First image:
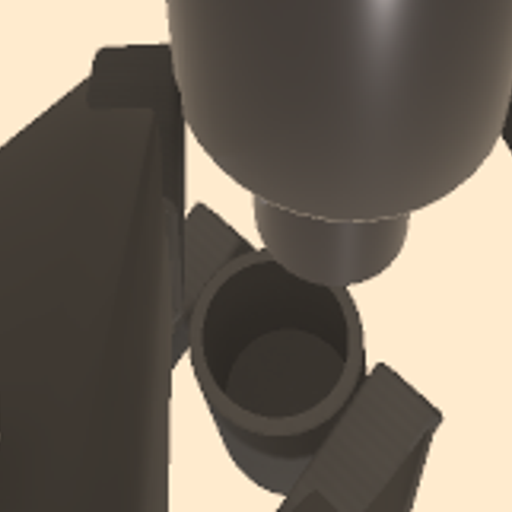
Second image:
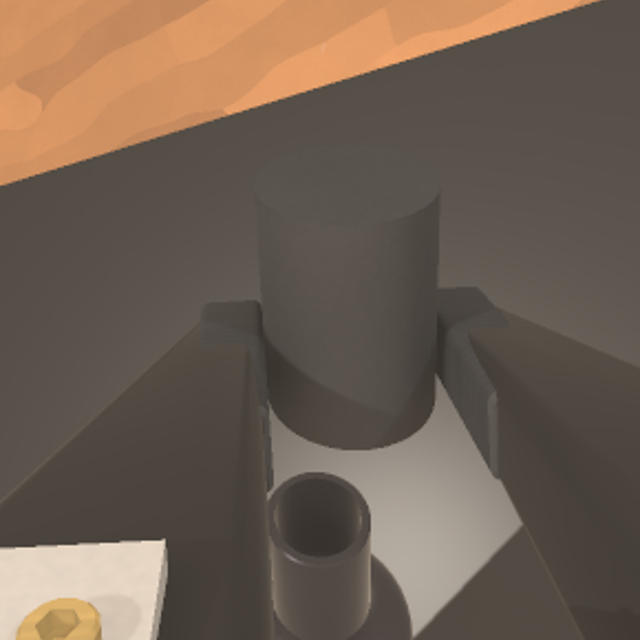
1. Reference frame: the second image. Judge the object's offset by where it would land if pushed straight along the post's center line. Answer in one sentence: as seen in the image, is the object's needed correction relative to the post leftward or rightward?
Its needed correction is leftward.

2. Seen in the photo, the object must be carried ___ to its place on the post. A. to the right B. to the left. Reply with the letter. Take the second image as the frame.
B

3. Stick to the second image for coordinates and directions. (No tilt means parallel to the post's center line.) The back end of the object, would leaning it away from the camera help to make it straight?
No

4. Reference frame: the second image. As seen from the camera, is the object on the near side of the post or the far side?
near
